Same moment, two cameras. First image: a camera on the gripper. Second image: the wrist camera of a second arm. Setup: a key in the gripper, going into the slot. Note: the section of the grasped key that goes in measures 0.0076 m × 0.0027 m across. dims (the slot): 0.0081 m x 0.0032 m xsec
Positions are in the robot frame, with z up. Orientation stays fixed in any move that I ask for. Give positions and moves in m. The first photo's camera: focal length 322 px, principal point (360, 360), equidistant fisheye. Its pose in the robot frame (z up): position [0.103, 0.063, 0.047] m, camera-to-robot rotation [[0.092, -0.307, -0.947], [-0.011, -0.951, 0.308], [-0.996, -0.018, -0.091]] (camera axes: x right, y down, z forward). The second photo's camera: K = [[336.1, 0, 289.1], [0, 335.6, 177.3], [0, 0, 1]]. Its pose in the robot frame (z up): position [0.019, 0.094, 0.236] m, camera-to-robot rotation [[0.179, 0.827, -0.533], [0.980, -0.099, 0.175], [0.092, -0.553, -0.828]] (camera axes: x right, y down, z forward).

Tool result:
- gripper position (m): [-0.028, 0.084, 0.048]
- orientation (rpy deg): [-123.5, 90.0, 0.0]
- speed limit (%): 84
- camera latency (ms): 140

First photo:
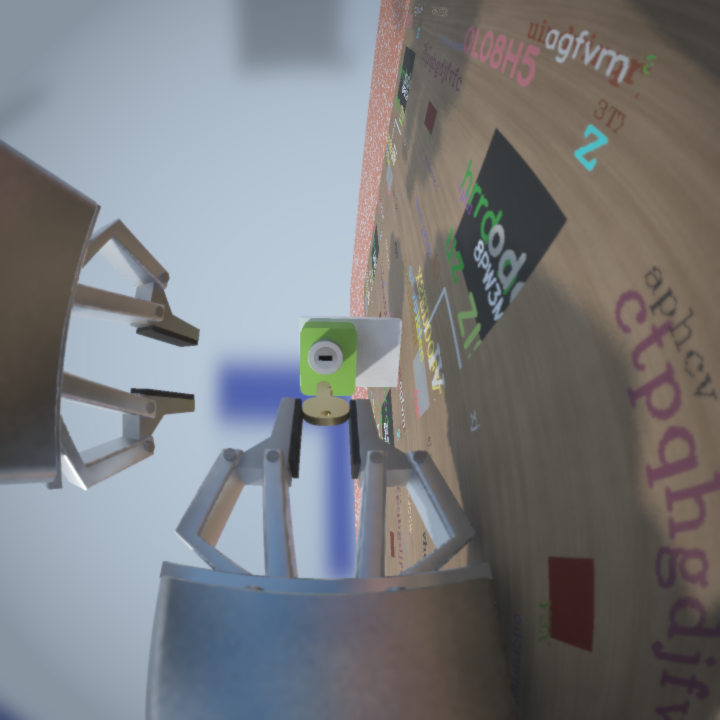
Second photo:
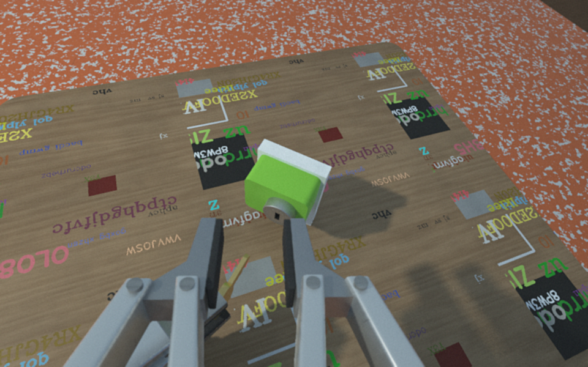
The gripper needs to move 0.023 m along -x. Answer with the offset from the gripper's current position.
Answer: [-0.023, 0.000, 0.000]
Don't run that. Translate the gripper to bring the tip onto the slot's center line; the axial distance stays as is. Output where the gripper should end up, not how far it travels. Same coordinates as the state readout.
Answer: [-0.026, 0.087, 0.048]
